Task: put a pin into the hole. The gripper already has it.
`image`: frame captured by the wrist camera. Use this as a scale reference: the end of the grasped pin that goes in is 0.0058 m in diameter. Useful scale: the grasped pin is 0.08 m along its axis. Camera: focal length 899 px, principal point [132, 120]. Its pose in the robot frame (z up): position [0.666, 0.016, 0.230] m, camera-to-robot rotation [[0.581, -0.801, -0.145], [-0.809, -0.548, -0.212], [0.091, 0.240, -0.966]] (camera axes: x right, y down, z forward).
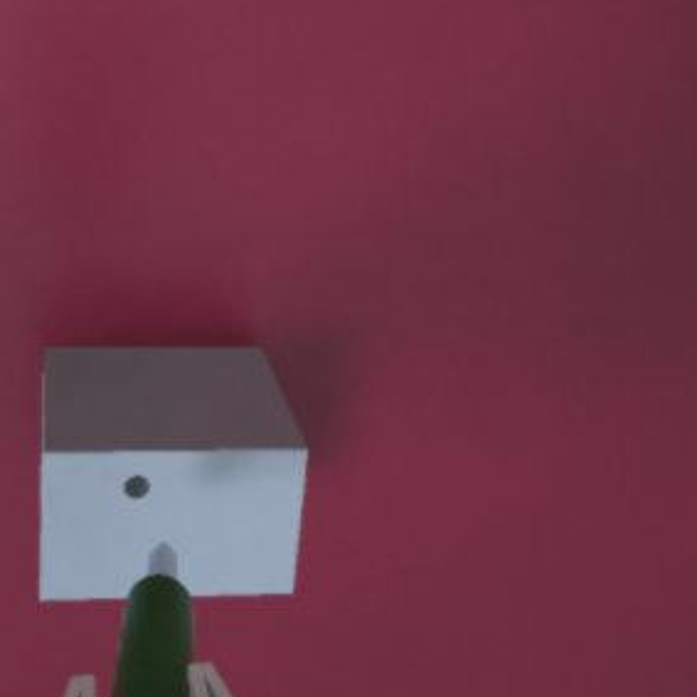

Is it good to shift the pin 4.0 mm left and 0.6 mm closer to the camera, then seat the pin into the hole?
Not yet. Swing the pin's rear end 6.1 degrees right and 19.0 degrees farther from the camera, pivoting on its tip. Then make that move, and push it straight in.
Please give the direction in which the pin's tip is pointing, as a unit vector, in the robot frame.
[-0.16, -0.30, -0.94]
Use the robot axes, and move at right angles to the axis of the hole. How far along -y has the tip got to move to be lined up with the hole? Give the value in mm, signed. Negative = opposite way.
-3.3
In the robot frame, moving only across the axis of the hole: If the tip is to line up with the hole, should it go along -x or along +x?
-x
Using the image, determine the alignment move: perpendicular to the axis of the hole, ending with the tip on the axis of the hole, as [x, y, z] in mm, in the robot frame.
[-2.4, 3.3, 0.0]
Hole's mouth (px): [136, 487]
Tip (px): [164, 543]
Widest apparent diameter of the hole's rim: 27 px
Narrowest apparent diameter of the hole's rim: 23 px
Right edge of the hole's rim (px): [149, 484]
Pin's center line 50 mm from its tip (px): [154, 672]
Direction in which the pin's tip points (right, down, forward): [0.07, 0.07, 1.00]
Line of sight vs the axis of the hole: 36.5 degrees
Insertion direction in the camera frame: [-0.09, -0.24, 0.97]
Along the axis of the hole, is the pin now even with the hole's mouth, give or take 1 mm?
No
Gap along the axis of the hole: 18.9 mm
